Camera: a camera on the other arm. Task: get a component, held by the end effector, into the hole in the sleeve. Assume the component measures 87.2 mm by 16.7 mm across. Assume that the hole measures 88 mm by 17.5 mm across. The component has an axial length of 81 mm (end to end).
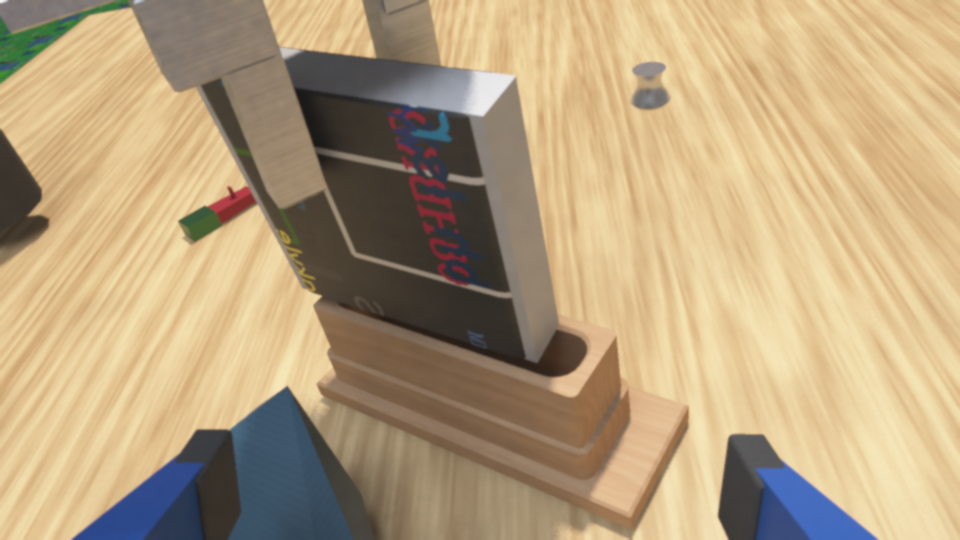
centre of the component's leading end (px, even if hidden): [420, 304]
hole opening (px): [452, 318]
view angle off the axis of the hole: 49.5°
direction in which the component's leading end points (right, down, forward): [0.19, 0.69, 0.70]
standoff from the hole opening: 3 mm
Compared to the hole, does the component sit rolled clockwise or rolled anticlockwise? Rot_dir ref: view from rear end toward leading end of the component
anticlockwise
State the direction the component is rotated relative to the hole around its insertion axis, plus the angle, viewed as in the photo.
counterclockwise, 3.2°
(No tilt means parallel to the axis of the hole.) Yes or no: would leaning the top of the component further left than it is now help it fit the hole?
no
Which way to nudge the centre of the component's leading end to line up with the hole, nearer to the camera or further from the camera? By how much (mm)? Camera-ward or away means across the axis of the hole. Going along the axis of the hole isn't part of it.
7 mm nearer
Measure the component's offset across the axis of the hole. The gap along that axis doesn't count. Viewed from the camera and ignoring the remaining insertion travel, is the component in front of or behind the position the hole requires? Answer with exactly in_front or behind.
behind
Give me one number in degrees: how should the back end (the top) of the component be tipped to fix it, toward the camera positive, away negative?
-6.9°
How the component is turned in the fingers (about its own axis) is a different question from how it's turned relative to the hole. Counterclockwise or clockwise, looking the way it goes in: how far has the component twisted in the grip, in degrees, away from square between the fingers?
counterclockwise, 28.9 degrees
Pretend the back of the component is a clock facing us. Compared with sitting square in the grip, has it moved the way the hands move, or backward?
It has moved backward, 28.9°.
